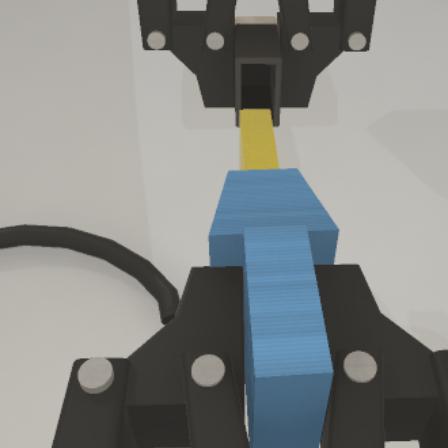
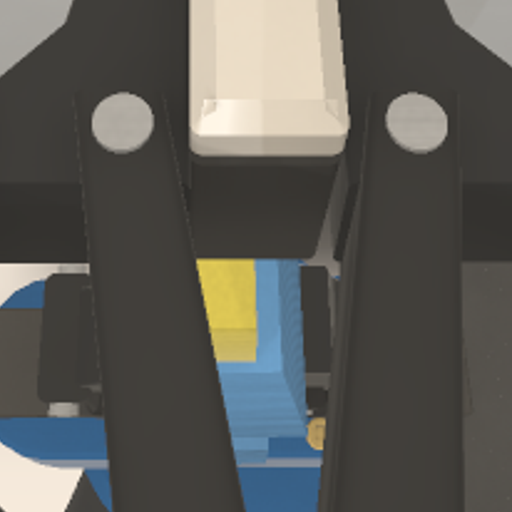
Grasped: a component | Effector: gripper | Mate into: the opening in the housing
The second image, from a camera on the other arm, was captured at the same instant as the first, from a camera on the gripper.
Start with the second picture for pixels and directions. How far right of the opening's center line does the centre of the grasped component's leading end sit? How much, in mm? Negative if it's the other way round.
-1.3
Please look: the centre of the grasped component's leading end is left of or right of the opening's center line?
left
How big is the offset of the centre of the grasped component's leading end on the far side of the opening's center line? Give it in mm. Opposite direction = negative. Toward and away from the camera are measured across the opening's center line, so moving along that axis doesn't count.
-2.5
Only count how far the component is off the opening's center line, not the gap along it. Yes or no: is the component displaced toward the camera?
Yes
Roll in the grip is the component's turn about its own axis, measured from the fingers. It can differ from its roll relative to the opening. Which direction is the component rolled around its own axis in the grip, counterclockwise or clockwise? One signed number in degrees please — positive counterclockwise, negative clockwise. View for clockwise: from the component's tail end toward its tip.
0
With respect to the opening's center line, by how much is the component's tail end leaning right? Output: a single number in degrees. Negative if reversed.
2
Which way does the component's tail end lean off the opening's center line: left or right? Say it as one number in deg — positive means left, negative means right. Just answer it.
-2
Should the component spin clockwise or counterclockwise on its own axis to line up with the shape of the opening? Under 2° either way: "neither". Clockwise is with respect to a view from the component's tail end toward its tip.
neither
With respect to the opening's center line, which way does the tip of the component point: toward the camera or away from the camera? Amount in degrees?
toward, 6°
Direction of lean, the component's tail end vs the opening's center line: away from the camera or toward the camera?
away
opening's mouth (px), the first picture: (258, 94)
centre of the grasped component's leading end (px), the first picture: (254, 135)
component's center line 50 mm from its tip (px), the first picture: (275, 326)
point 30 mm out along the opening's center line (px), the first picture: (262, 160)
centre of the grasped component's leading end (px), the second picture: (225, 256)
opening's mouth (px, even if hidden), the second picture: (248, 152)
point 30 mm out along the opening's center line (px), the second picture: (237, 254)
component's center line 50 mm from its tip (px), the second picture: (230, 332)
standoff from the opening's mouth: 23.4 mm
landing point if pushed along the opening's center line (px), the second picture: (232, 176)
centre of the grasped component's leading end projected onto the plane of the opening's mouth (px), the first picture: (251, 86)
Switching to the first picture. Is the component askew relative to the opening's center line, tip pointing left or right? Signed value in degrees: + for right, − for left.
-2
